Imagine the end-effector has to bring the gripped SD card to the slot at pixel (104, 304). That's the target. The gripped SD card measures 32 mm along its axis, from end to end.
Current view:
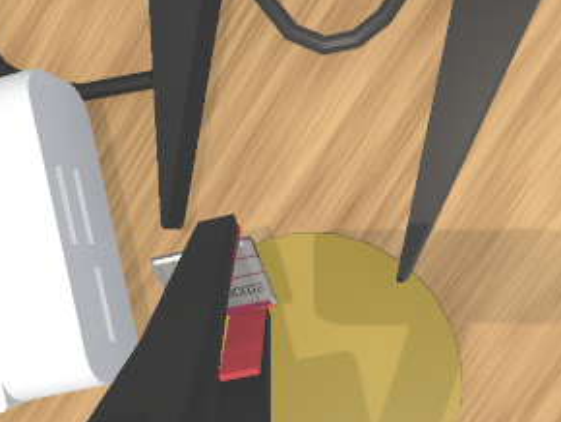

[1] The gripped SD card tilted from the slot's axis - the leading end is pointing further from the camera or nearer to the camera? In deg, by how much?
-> 5.9° further
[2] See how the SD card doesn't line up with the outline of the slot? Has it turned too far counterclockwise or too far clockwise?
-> counterclockwise
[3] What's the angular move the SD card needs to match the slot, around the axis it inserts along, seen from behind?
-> 30.8 degrees clockwise
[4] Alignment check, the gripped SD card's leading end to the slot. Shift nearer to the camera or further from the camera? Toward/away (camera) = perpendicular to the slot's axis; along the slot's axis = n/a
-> Further
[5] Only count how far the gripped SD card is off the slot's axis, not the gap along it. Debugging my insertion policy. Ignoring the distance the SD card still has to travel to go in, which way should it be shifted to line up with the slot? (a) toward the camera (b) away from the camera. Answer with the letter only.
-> b
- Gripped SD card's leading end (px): [166, 292]
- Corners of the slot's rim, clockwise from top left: [93, 267], [98, 266], [115, 341], [110, 343]
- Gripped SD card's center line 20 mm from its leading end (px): [226, 279]
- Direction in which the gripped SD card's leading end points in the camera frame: [-0.95, 0.20, 0.25]
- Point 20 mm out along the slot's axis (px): [161, 292]
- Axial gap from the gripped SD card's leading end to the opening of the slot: 26.4 mm
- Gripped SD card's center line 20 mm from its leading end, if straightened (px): [228, 278]
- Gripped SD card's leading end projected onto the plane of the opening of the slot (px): [86, 309]
